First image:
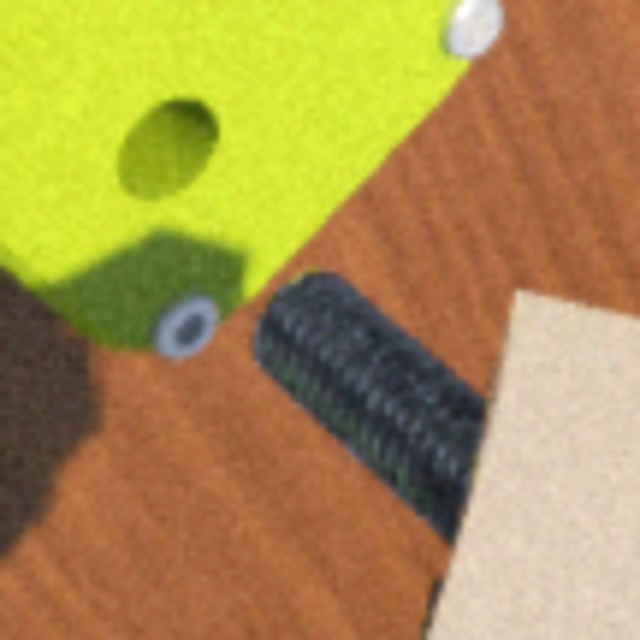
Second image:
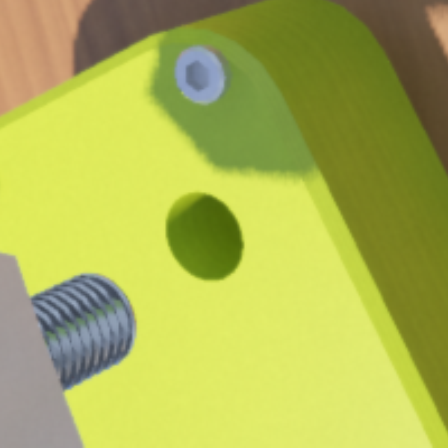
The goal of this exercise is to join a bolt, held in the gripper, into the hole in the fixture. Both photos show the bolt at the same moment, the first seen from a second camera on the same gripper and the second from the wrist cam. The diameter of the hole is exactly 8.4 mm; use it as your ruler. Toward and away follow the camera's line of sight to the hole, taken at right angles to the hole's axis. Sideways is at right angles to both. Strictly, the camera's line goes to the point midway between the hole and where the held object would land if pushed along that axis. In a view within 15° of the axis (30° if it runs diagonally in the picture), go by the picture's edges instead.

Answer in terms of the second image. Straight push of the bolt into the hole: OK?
Not yet. Move the bolt 2.3 mm up in the image and 2.1 mm away from the camera. Then push it straight in.
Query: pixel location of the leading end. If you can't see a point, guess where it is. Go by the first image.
[299, 320]
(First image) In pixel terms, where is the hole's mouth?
[168, 149]
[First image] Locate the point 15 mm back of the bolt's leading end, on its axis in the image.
[441, 447]
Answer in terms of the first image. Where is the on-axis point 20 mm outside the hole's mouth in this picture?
[323, 296]
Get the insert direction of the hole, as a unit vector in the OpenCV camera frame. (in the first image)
[-0.62, -0.37, 0.70]
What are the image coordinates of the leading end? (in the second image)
[100, 317]
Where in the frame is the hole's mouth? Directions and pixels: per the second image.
[203, 236]
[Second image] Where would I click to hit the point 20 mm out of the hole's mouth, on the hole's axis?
[82, 295]
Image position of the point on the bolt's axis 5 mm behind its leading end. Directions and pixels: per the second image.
[64, 335]
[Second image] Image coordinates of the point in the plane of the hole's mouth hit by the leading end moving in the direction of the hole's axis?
[232, 251]
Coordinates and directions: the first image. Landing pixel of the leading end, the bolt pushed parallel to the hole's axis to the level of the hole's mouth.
[130, 156]
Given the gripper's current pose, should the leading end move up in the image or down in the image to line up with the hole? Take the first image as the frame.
up
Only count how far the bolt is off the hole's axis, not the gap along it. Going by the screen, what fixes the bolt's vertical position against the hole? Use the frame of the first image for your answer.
Bring it higher
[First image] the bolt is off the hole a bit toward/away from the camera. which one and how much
toward, 2.2 mm
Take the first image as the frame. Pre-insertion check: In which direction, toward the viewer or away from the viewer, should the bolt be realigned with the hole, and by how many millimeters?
Away from the viewer, 2.2 mm
